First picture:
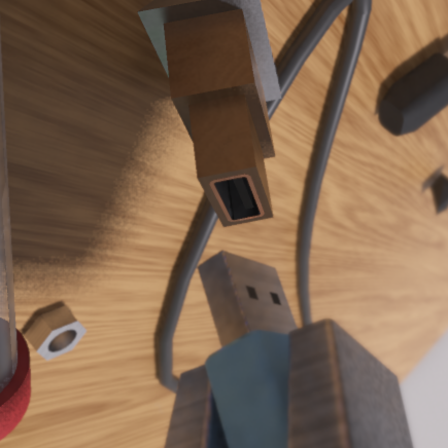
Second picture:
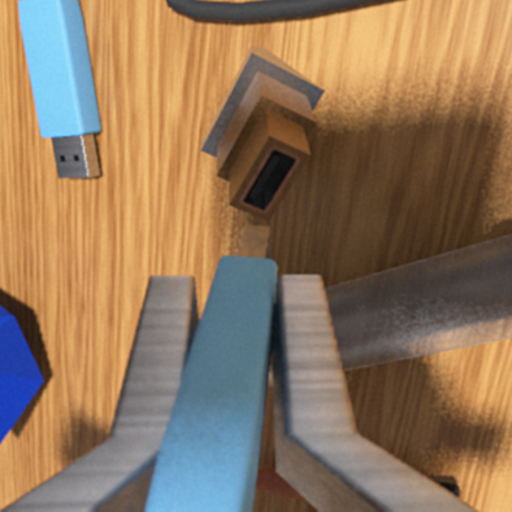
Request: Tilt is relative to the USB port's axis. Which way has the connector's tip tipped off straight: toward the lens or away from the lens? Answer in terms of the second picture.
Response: Away from the lens, by 5°.
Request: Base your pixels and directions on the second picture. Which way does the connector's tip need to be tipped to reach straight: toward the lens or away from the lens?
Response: Toward the lens, by 5°.
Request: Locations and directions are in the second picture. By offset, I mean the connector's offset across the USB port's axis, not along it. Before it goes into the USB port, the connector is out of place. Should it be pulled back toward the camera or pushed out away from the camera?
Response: Pulled back
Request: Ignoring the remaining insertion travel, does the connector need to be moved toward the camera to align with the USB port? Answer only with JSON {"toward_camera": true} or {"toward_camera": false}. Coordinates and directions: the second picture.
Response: {"toward_camera": true}
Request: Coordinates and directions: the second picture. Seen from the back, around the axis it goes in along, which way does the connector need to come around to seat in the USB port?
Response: Clockwise
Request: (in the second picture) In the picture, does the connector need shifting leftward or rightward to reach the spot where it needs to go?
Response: It needs shifting rightward.
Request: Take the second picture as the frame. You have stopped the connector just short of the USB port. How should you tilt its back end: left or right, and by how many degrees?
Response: Right, 8°
